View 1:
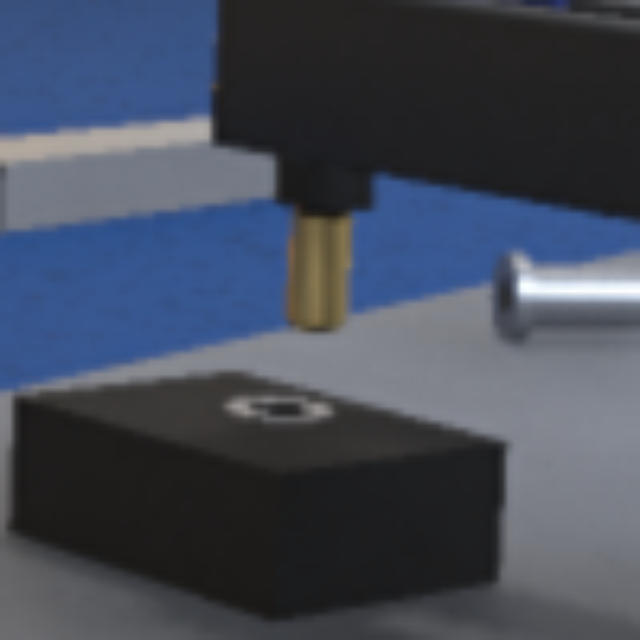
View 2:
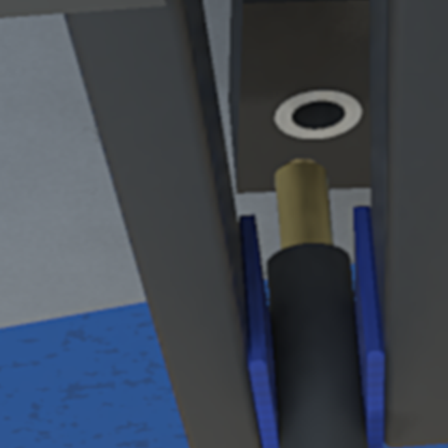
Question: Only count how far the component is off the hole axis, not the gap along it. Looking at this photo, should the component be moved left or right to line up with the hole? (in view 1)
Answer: It should be moved left.
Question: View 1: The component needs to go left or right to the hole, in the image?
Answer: Left
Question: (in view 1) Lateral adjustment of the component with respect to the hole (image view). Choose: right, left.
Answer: Left
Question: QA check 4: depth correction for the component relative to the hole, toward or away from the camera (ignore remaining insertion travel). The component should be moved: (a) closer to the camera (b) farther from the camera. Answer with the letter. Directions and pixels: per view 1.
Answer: a
